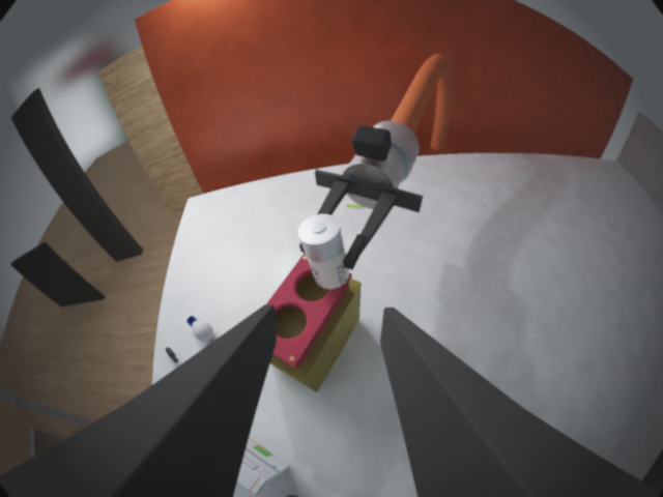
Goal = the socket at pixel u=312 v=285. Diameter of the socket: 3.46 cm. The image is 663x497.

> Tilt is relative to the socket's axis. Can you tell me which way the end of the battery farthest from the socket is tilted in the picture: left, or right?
Left
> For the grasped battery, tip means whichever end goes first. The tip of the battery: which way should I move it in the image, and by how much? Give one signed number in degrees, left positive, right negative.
4.5°
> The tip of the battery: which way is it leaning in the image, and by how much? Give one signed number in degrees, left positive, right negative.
-4.5°
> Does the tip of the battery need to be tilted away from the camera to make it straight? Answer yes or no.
yes
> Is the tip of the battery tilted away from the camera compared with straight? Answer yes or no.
no
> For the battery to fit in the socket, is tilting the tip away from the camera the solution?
Yes
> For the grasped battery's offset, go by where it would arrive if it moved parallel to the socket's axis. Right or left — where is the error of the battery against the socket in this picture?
Right
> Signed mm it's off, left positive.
-20.7 mm
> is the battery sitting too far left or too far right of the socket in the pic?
too far right
